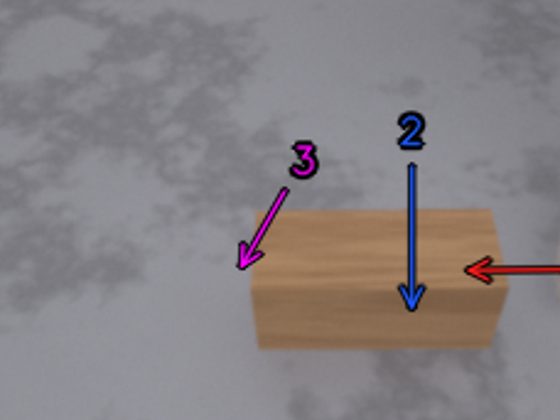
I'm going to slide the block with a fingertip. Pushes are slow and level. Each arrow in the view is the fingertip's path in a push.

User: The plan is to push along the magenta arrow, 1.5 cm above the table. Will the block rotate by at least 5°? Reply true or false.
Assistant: true

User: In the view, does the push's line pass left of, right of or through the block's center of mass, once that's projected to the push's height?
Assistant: Left of it

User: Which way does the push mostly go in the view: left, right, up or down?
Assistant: down
